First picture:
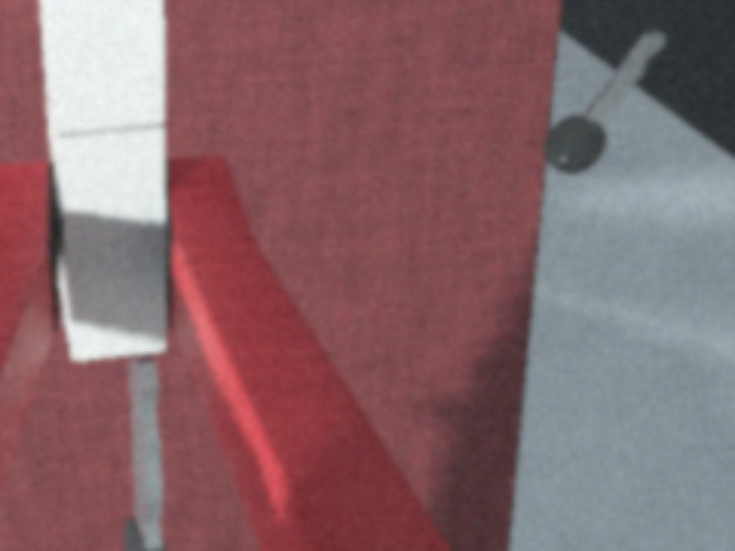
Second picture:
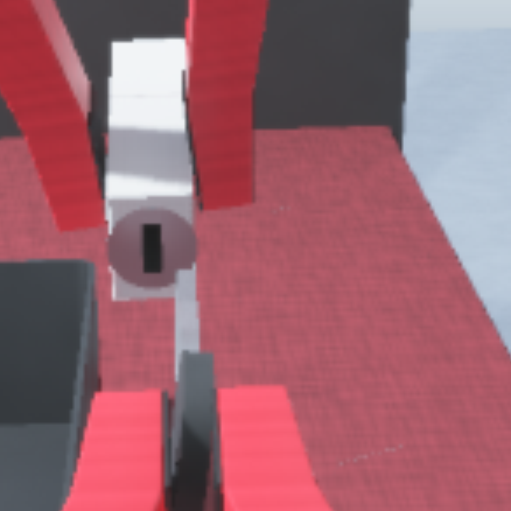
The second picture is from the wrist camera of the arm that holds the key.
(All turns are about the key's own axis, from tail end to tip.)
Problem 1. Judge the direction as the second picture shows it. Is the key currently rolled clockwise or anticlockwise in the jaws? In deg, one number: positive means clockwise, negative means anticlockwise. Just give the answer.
7
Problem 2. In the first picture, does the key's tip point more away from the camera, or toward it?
toward
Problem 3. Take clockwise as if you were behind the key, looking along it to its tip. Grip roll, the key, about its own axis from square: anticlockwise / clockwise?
clockwise
